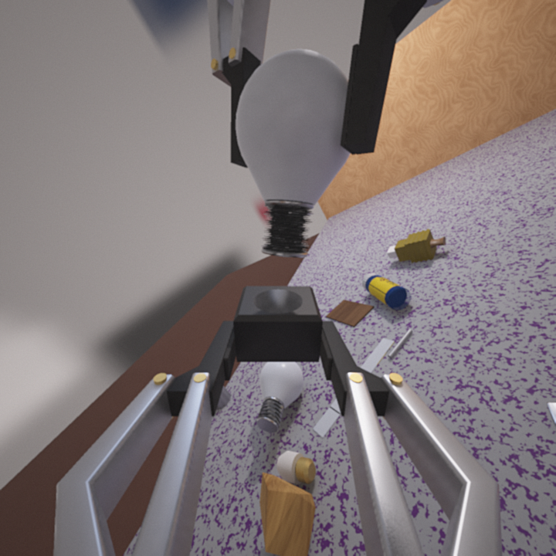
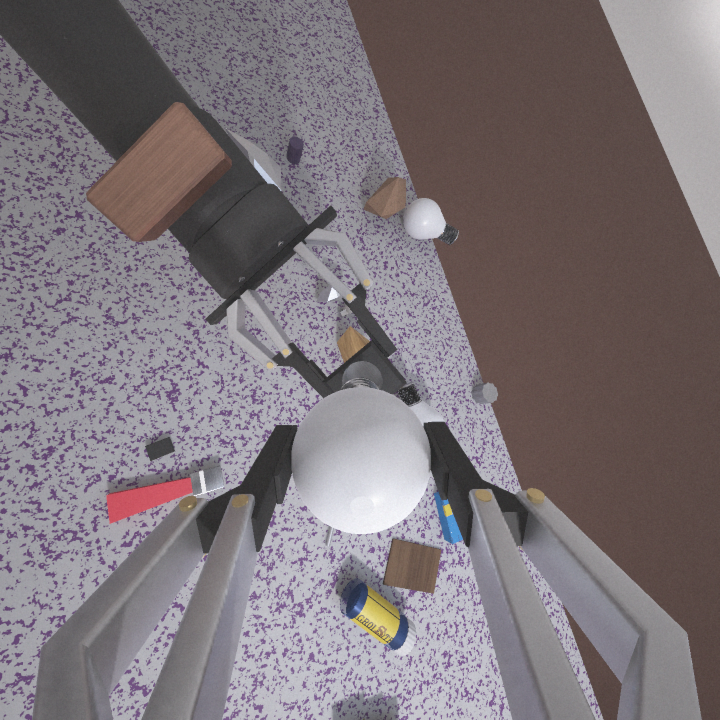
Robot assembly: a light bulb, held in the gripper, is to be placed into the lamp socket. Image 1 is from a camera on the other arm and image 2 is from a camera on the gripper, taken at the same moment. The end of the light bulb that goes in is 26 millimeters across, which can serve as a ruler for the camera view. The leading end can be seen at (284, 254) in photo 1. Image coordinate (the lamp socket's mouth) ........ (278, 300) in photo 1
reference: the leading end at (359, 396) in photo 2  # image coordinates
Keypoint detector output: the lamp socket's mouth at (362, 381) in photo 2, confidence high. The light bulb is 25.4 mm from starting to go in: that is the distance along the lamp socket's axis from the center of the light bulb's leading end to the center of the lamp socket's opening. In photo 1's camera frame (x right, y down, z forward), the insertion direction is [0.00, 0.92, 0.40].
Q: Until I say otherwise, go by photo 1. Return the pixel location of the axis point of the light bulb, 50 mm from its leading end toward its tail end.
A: (293, 151)

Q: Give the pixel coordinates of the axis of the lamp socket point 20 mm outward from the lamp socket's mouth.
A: (278, 266)

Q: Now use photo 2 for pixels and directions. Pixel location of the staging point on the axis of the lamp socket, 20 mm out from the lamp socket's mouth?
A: (360, 386)

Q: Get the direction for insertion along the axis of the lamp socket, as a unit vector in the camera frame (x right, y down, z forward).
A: [0.06, -0.09, 0.99]

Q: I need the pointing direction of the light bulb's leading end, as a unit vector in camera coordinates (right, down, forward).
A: [-0.01, -0.30, 0.95]

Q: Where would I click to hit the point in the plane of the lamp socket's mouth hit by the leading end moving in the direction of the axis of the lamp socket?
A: (362, 388)

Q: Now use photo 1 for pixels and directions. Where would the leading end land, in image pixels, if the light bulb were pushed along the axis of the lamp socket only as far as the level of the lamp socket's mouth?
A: (284, 296)

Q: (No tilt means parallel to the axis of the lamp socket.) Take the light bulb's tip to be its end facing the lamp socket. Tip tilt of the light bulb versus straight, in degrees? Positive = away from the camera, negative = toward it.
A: -11.9°

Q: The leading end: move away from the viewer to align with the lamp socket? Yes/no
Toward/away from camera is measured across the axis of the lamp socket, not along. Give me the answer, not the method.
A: No

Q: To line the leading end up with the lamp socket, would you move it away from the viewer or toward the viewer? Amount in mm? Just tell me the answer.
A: Toward, 4 mm

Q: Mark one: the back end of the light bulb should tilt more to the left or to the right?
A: left

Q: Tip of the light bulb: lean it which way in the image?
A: Right
